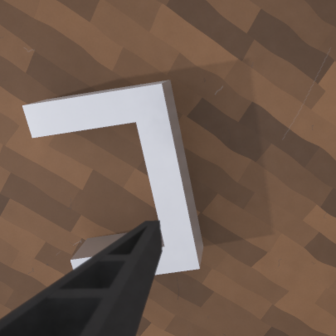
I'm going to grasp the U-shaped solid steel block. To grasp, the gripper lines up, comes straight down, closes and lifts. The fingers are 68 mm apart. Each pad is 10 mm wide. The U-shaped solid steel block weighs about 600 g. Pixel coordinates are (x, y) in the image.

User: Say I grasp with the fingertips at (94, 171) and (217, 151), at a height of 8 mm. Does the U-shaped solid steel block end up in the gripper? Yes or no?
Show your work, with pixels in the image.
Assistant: Way in: clear.
The fingers overlap it by 16 mm from their tips.
Width at the pads: 15 mm
Once gripped, the pads press on it head-on.
Weight: about 600 g
Center of mass: (139, 182), 19 mm horizontally from the middle of where it's gripped
The pads can hold that.
Answer: Yes
